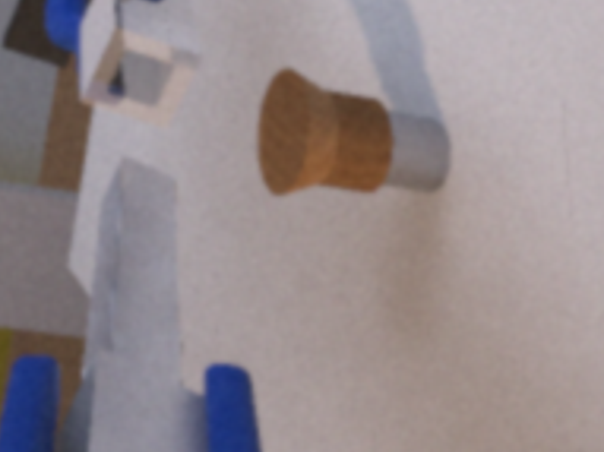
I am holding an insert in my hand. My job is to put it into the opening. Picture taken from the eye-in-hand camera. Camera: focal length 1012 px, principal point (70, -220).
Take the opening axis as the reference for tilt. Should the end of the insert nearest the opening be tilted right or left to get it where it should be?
left
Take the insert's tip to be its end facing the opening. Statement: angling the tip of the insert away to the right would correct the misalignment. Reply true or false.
false
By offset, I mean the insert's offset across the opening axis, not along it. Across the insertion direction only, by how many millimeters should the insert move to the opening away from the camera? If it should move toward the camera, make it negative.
-4 mm
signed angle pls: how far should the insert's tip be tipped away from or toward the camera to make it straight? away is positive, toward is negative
-15°
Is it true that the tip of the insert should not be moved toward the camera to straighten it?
No
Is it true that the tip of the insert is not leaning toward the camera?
Yes
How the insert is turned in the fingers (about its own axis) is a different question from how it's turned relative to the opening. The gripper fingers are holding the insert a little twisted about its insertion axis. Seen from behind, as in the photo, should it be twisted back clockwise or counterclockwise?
Counterclockwise
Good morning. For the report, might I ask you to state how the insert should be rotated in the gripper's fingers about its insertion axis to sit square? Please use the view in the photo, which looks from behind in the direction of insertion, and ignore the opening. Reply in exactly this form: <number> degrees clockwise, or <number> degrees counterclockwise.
24 degrees counterclockwise
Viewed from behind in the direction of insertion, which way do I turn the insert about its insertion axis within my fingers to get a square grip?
Anticlockwise
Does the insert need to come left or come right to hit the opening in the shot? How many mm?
Right, 3 mm
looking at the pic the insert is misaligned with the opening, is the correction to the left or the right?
to the right
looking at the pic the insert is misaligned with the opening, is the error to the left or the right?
to the left
